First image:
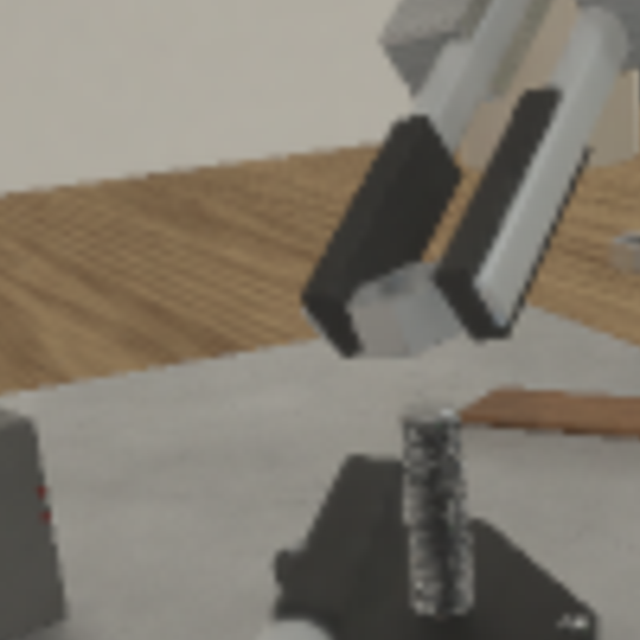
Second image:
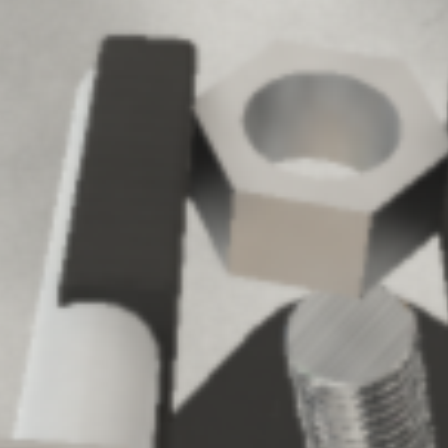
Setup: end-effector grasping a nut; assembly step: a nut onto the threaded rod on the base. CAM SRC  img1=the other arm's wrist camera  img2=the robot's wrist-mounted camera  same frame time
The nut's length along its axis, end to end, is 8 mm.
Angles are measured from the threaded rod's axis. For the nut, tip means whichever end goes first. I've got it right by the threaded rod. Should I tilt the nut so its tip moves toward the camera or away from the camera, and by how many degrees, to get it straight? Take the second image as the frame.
Tip away from the camera, 9°

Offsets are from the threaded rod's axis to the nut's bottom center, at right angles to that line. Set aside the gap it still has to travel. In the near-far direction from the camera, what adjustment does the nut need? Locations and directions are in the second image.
Move it nearer the camera.

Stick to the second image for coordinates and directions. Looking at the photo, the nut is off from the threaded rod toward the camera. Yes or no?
No

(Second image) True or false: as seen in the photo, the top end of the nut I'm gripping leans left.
False

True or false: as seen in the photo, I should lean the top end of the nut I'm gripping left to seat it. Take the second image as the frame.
True

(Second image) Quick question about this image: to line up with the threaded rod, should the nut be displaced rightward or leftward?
It should be displaced rightward.
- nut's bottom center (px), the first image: [422, 335]
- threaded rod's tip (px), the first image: [429, 408]
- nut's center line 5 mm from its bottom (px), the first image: [411, 304]
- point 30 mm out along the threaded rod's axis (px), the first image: [413, 212]
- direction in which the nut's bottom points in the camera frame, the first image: [0.31, 0.85, 0.43]
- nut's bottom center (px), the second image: [312, 211]
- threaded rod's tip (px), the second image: [349, 331]
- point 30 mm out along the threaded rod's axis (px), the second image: [305, 84]
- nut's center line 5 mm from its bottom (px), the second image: [318, 160]
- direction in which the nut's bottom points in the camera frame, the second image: [-0.02, 0.72, 0.70]
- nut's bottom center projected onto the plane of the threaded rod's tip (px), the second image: [329, 305]
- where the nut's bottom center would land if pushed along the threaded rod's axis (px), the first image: [429, 413]

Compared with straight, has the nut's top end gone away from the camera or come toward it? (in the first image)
Toward
